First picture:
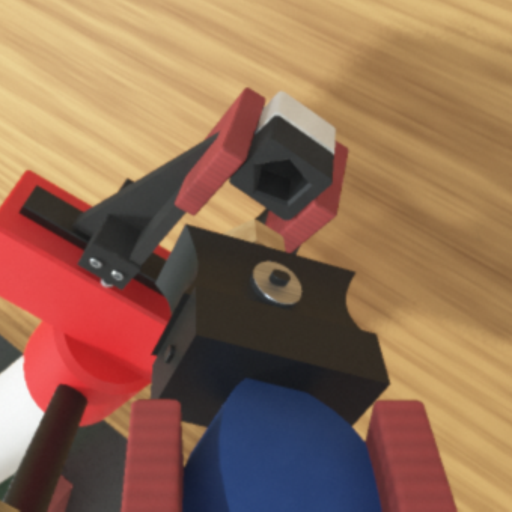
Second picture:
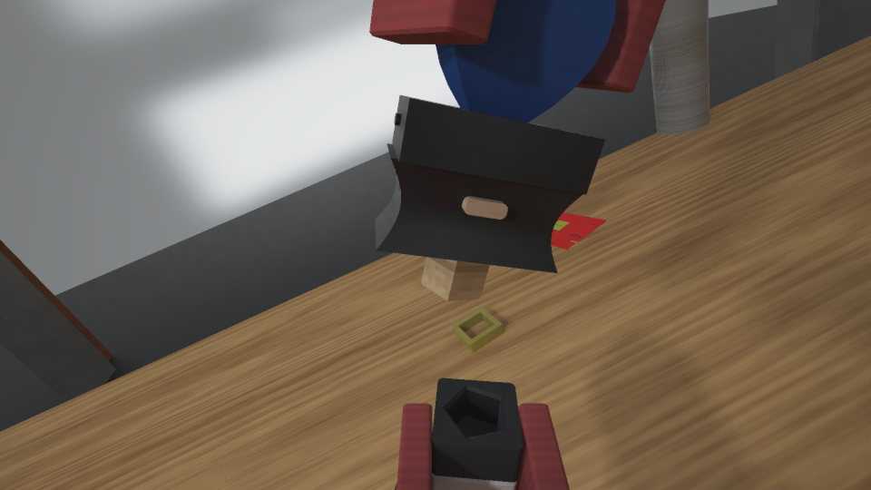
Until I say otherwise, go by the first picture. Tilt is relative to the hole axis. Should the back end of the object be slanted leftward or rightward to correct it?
It should be slanted leftward.
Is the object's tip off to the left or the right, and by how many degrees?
The left, 12.1°
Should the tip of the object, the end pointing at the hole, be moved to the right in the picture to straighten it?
Yes
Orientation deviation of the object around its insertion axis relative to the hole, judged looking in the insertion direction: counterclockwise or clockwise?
counterclockwise
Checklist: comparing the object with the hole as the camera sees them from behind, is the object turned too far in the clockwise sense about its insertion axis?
No
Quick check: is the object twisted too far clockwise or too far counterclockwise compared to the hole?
counterclockwise
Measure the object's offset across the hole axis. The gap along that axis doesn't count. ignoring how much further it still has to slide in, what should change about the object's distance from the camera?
make it farther
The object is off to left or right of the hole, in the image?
Left
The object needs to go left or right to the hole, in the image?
Right
